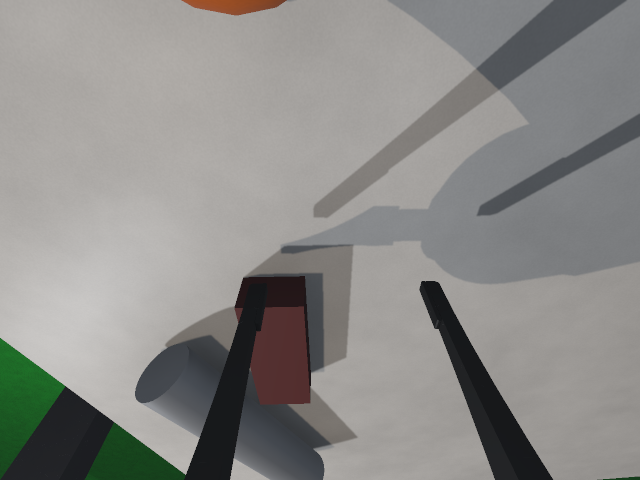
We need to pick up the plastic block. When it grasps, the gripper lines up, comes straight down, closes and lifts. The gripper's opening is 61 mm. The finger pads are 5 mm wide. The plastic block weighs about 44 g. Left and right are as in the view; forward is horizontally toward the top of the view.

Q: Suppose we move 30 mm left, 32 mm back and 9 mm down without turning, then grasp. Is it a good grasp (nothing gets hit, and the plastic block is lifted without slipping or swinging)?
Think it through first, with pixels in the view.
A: Open fingertips: (214, 321) and (340, 320)
Their height above the table: 13 mm
Way in: clear.
The fingers overlap it by 7 mm from their tips.
Width at the pads: 29 mm
Once gripped, the pads press on it head-on.
Weight: about 44 g
Center of mass: (280, 347), 25 mm horizontally from the middle of where it's gripped
The pads can hold that.
Answer: Yes

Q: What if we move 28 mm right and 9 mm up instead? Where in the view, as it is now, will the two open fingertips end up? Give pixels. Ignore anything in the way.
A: (338, 302) and (500, 300)

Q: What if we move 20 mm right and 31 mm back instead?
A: (318, 335) and (450, 333)
